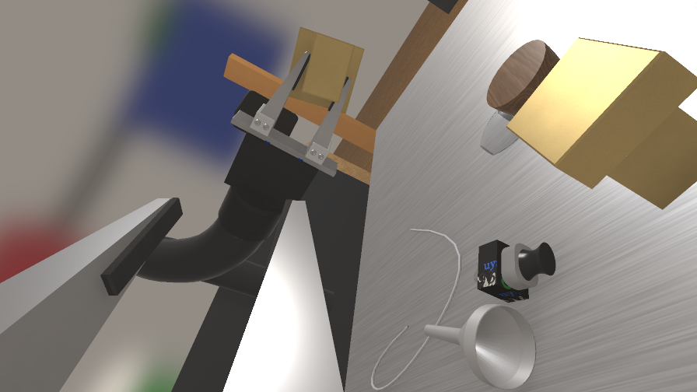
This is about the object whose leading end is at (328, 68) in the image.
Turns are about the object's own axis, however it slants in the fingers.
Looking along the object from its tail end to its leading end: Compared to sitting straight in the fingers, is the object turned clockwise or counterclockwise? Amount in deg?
Clockwise, 13°
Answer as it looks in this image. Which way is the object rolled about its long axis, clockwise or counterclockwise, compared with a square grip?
Counterclockwise
